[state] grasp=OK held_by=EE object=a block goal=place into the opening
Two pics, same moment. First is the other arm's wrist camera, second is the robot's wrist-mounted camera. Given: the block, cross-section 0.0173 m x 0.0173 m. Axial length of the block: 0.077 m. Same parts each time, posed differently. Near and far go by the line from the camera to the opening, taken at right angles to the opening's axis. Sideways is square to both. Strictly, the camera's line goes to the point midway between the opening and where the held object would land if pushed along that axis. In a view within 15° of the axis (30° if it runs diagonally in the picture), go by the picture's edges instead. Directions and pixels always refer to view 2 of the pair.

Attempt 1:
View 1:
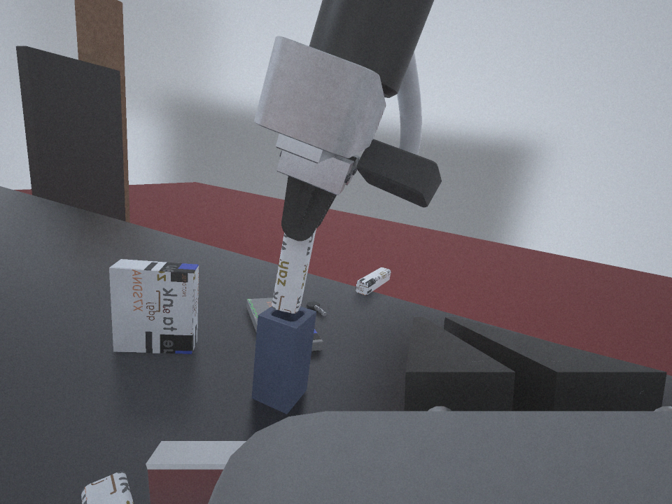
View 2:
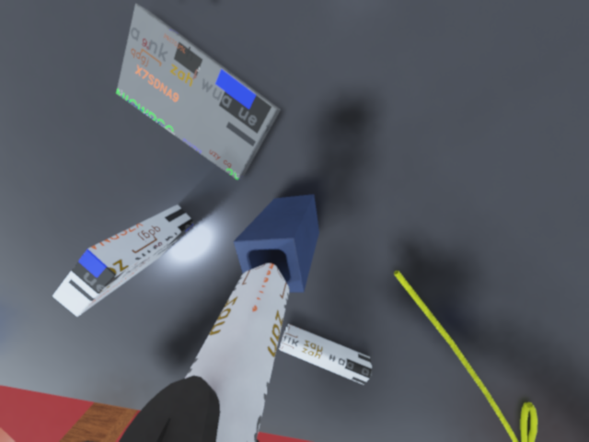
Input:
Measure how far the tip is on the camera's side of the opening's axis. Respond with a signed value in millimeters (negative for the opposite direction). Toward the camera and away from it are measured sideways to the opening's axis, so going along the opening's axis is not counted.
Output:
-2.8
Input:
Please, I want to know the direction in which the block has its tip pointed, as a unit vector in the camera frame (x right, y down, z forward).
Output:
[0.12, -0.38, 0.92]
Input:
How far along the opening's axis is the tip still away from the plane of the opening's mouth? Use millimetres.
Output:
6.3 mm

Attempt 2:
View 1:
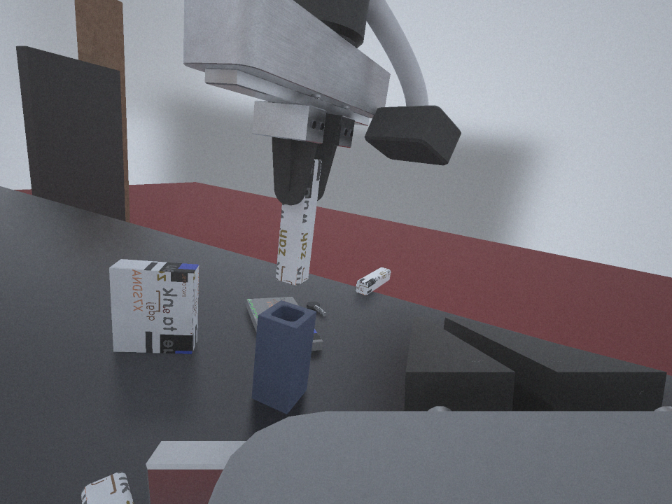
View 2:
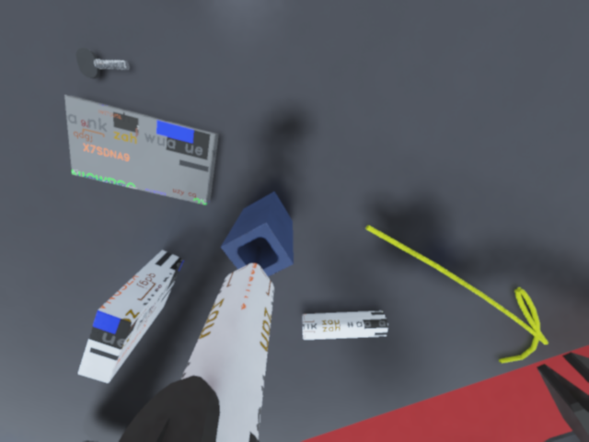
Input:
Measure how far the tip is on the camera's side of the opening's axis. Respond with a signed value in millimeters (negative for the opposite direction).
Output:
+0.3
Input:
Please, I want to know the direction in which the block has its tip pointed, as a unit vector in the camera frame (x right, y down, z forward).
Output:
[-0.01, -0.37, 0.93]
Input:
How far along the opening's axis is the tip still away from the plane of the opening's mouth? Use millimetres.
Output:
23.9 mm
